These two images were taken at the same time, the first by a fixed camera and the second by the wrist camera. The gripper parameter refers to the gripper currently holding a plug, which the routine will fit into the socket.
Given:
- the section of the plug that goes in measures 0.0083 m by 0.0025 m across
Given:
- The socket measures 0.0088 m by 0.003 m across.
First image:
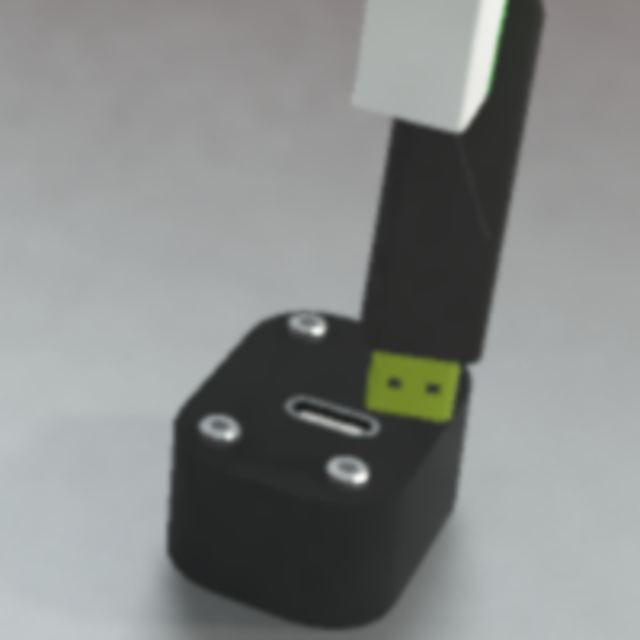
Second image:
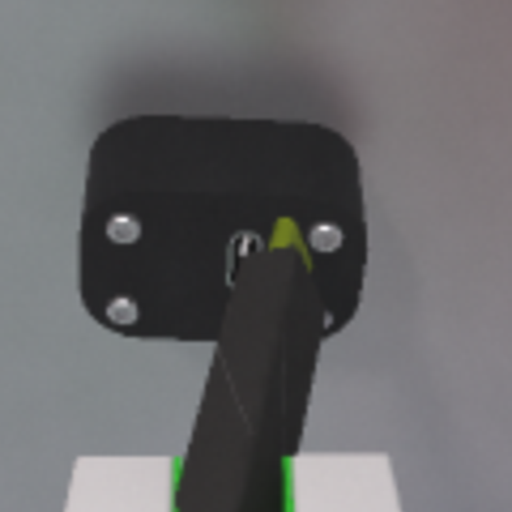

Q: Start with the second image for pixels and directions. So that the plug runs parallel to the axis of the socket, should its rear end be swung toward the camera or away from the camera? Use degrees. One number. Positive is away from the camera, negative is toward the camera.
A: 1
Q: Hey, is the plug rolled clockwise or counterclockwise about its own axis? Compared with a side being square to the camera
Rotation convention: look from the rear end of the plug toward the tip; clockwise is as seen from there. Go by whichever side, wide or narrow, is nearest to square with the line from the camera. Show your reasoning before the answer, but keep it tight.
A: Across its tip, its midline runs from x=284, y=245 to x=304, y=242
Square to the camera, that would run from x=283, y=241 to x=304, y=246
So it's rolled about 29° counterclockwise
Final answer: Counterclockwise
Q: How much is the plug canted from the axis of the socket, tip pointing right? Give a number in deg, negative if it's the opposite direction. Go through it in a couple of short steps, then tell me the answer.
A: Tip at x=294, y=244
30 mm back along its center line: x=248, y=436
If it were straight, that would be at x=304, y=442
The difference has a component of 56.0 px left
At about 10.05 px/mm, that's 56.0 / 10.05 = 5.6 mm
Its rear end leans asin(5.6 / 30) = 11° that way, so its tip points right
Final answer: 11
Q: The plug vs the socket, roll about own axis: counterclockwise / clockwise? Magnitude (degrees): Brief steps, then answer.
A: Across its tip, its midline runs from x=284, y=245 to x=304, y=242
Matched to the socket, that would run from x=283, y=242 to x=305, y=246
So it's rolled about 24° counterclockwise
Final answer: Counterclockwise, 24°
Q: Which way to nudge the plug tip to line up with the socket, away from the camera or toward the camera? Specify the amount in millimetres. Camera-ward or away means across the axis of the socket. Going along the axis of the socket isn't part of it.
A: Away, 8.4 mm
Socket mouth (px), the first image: x=331, y=416
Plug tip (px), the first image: x=406, y=412
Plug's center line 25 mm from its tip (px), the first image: x=449, y=170
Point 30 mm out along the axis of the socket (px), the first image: x=358, y=158
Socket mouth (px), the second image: x=244, y=262
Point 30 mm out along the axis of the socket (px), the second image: x=246, y=449
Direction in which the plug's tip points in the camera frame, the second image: [0.19, -0.70, 0.69]
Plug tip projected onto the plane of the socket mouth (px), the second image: x=292, y=207
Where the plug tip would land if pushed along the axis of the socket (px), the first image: x=400, y=468
